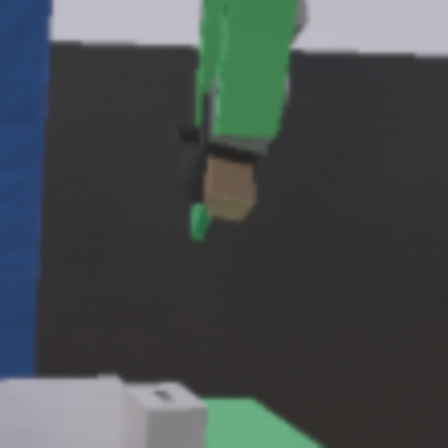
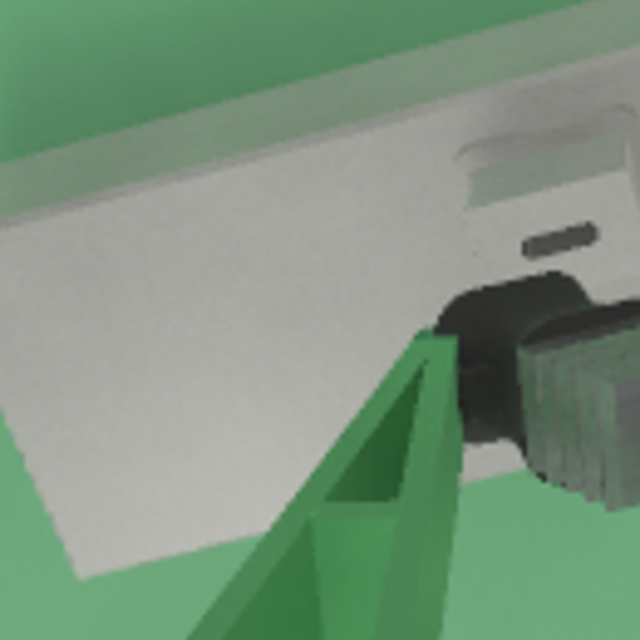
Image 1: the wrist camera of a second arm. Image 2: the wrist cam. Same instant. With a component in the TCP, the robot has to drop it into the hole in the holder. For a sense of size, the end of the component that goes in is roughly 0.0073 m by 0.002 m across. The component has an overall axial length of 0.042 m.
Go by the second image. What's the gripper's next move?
Swing the component's tail end 31.4° to the left and 16.2° further from the camera, pivoting on its tip. Twist it 14.0° anticlockwise, as seen from its tail end. Shift the component 8.7 mm to the right and 3.1 mm further from the camera. Then push it straight in.
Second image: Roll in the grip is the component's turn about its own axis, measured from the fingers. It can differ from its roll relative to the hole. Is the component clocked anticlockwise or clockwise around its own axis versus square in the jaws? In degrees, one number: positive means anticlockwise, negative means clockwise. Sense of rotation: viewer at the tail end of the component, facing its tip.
3.6
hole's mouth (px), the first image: (164, 395)
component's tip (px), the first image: (196, 225)
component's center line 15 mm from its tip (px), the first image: (224, 156)
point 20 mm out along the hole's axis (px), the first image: (173, 281)
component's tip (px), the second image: (452, 333)
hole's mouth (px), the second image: (560, 241)
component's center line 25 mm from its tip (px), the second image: (626, 399)
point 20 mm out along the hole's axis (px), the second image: (557, 331)
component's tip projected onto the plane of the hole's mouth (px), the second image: (472, 203)
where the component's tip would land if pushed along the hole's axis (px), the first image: (183, 385)
